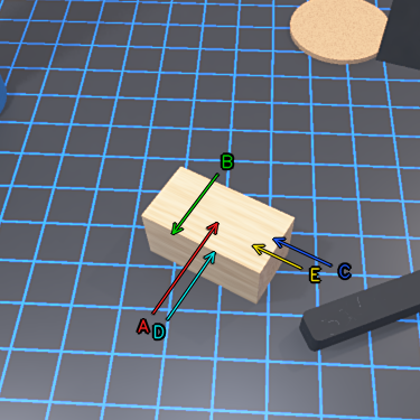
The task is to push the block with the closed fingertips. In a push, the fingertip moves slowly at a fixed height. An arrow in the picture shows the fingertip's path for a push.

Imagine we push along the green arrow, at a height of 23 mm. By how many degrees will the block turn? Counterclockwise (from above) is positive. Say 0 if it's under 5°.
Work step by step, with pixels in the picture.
The push goes from (217, 174) to (173, 233).
In the picture, it goes mostly down.
The center of mass is at (218, 235).
The push's line passes left of the center of mass.
Pushing down, left of the center of mass, turns it counterclockwise.
Answer: 54
